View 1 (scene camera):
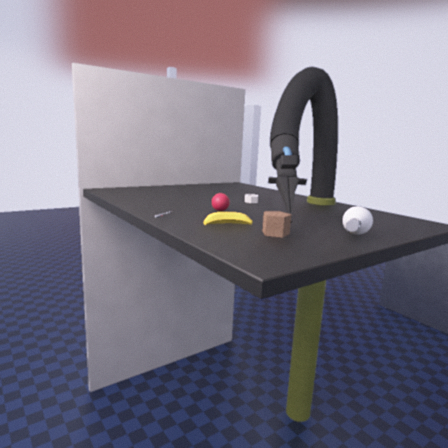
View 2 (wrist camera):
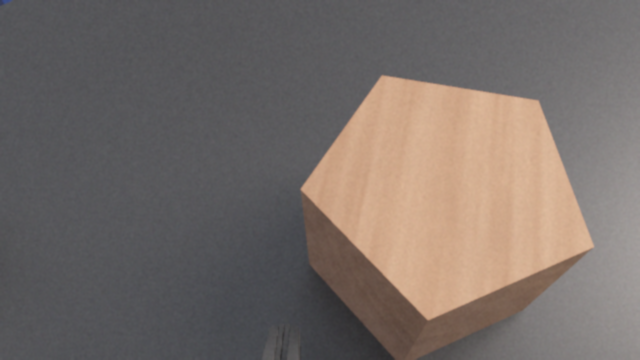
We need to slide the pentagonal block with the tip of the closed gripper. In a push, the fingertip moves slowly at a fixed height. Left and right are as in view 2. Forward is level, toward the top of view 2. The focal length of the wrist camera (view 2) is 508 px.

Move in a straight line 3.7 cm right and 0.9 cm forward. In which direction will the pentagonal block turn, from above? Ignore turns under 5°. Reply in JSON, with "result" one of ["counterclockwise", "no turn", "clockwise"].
{"result": "counterclockwise"}
